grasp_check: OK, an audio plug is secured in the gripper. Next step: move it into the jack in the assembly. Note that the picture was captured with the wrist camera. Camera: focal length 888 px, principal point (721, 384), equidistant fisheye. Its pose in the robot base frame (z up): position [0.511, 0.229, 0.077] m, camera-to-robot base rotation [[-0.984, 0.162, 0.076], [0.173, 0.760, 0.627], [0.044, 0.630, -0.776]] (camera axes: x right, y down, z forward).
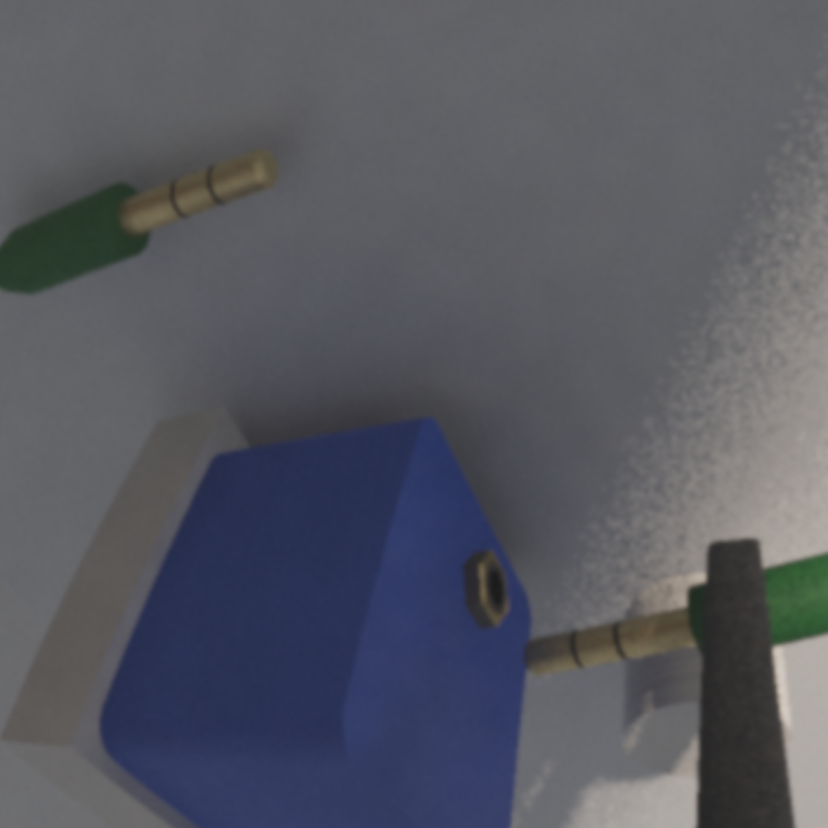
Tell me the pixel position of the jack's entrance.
(496, 587)
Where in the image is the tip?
(529, 658)
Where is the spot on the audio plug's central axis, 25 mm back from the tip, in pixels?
(670, 630)
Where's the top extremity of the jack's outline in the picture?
(493, 569)
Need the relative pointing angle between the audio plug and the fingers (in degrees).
90 degrees
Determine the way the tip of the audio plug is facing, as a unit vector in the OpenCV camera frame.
[-0.95, 0.27, 0.16]
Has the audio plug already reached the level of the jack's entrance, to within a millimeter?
no
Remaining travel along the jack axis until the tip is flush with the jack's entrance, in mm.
7.8 mm
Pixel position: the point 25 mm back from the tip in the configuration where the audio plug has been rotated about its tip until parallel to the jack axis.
(676, 642)
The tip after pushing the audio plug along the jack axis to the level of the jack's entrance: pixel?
(486, 662)
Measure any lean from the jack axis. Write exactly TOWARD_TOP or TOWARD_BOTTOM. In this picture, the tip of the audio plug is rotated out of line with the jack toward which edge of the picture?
TOWARD_BOTTOM
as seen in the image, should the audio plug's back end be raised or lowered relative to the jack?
it should be lowered.
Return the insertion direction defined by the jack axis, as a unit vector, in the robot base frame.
[1.00, 0.00, 0.00]
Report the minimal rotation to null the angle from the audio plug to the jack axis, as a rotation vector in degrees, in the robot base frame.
[0, 0, -8]
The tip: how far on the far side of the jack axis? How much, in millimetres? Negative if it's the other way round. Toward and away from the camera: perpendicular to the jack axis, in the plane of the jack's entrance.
-9.2
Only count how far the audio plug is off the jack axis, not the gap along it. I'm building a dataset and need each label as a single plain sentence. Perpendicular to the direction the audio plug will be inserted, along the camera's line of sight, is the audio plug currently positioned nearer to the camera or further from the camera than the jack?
It is positioned nearer to the camera.
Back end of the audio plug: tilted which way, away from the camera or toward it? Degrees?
Toward the camera, 6°
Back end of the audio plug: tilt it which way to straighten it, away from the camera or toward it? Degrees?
Away from the camera, 6°
